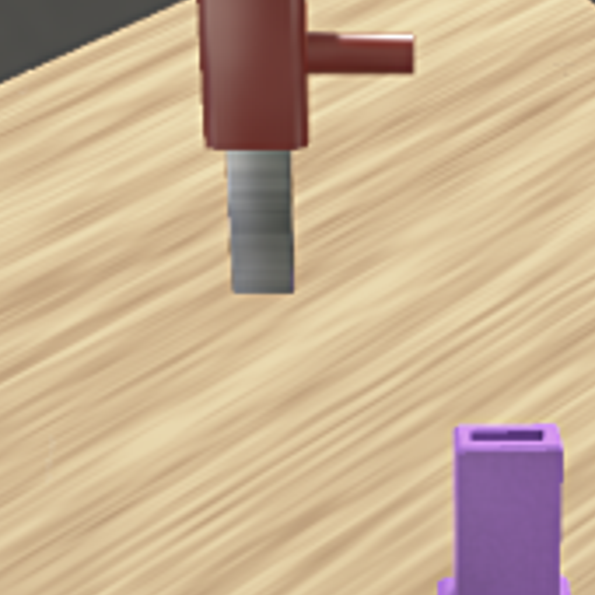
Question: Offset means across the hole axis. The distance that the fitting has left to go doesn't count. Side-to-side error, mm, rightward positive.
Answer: -22.2 mm
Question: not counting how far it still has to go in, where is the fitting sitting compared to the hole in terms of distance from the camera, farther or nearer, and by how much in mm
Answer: farther, 21.5 mm
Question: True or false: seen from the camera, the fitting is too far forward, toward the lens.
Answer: False
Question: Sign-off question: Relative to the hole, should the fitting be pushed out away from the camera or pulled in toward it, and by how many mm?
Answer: In toward the camera, 21.5 mm
